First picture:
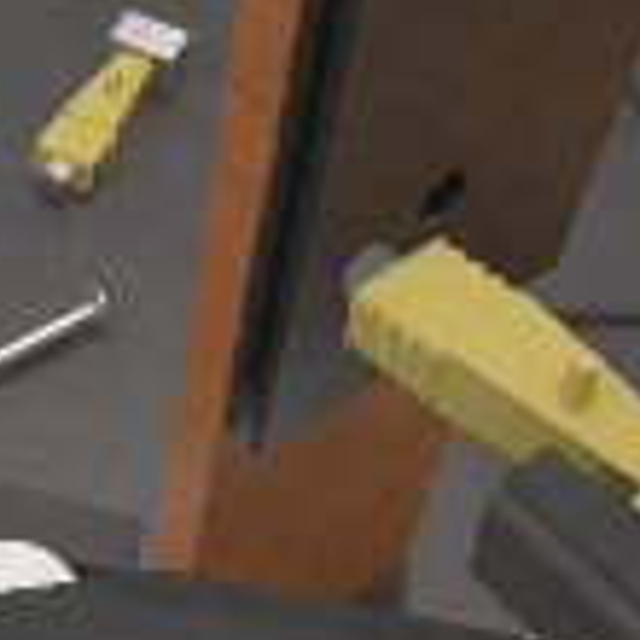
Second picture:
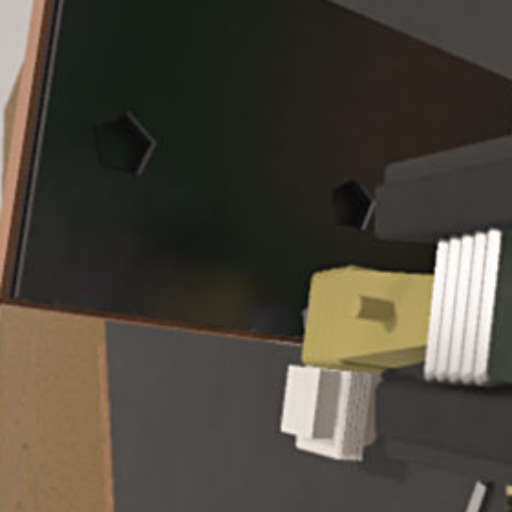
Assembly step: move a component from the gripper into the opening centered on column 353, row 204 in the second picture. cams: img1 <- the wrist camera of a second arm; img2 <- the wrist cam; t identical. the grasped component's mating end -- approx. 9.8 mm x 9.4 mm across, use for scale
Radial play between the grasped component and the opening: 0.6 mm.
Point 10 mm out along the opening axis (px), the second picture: [378, 200]
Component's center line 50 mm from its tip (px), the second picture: [449, 314]
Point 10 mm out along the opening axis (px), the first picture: [489, 234]
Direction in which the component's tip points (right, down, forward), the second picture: [-0.50, 0.04, 0.86]
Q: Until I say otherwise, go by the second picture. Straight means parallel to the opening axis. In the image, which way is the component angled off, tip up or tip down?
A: Tip down
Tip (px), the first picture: [363, 268]
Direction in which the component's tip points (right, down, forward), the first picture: [-0.60, -0.53, 0.60]
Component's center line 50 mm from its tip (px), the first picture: [637, 465]
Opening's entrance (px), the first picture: [444, 197]
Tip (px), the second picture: [320, 322]
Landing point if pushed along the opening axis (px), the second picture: [299, 322]
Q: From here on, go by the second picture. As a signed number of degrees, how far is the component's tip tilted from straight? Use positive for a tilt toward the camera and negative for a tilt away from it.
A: -7°
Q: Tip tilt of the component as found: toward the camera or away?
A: As found, the tip is tilted 7° away from the camera.
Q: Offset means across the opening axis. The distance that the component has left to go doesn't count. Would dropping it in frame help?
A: No
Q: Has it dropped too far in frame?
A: Yes
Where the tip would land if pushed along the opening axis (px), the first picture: [323, 232]
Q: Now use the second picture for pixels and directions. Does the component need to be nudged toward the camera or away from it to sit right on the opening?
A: Away from it
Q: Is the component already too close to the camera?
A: Yes
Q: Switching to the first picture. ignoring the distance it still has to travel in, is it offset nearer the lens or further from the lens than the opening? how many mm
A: nearer the lens, 26 mm
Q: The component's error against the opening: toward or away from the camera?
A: Toward
